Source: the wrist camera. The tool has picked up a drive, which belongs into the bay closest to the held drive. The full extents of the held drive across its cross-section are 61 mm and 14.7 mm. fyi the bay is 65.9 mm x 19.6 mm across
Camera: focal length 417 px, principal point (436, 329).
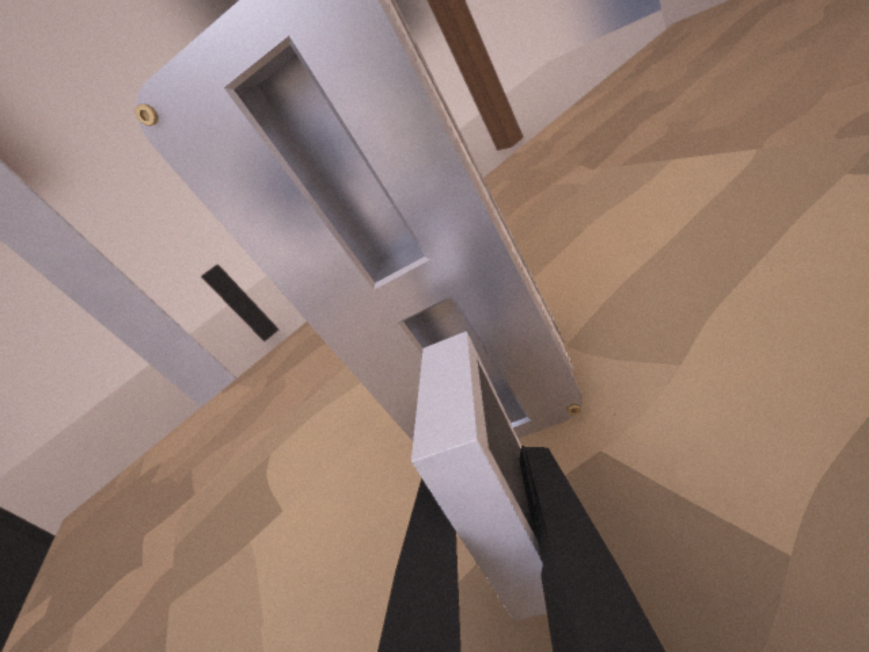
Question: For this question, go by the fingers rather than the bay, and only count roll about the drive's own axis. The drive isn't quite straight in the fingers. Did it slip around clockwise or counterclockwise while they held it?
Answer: It slipped around counterclockwise, 24.3 degrees.

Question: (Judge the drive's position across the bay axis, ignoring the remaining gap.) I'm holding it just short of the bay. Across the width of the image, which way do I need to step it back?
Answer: To the left.

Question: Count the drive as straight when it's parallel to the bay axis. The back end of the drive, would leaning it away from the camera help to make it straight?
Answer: Yes

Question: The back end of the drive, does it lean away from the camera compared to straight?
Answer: No

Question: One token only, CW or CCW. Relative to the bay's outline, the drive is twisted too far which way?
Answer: CW

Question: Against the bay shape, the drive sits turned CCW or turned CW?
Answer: CW

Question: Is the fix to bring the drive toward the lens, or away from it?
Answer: Away from the lens, 2.6 mm.
